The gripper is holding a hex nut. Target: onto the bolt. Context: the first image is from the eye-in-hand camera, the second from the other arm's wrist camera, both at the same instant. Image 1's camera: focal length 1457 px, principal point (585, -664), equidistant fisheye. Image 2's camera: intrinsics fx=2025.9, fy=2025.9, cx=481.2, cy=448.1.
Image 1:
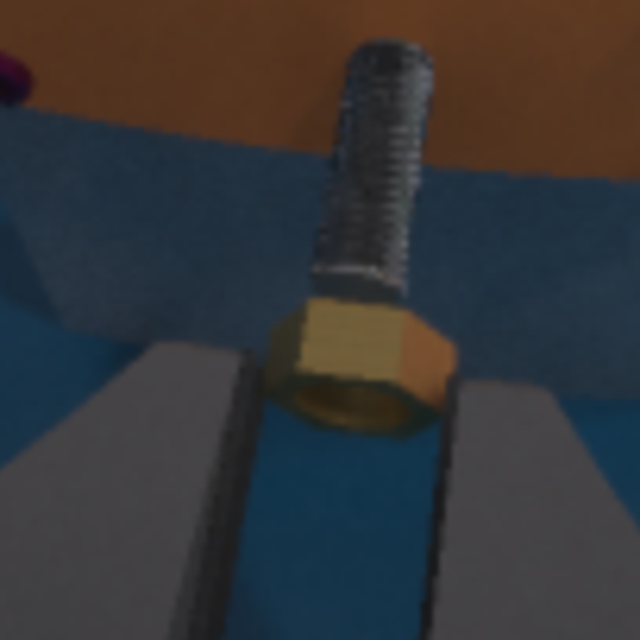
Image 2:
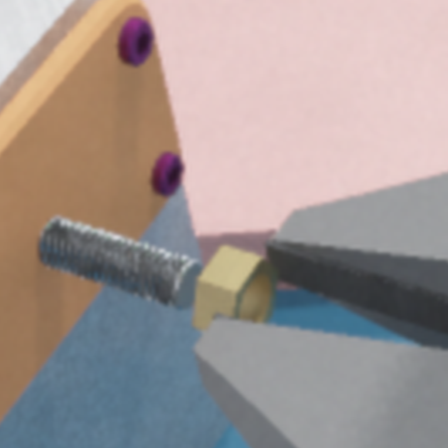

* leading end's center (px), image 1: (363, 333)
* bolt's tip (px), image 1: (355, 291)
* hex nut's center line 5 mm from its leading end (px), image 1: (353, 405)
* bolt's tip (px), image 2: (189, 286)
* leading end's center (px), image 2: (215, 291)
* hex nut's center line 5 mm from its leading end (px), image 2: (254, 303)
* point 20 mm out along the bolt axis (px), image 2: (349, 337)
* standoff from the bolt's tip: 2.7 mm
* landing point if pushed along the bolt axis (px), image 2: (194, 284)
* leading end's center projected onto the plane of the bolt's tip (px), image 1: (369, 296)

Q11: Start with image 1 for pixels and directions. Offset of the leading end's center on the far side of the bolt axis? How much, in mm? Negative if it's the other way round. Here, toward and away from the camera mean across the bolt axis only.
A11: 0.4

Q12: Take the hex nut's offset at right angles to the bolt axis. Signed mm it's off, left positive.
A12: -0.9 mm

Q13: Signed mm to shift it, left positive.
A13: 0.9 mm

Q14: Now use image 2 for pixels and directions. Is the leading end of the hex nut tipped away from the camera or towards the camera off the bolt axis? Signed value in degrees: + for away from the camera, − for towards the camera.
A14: 0
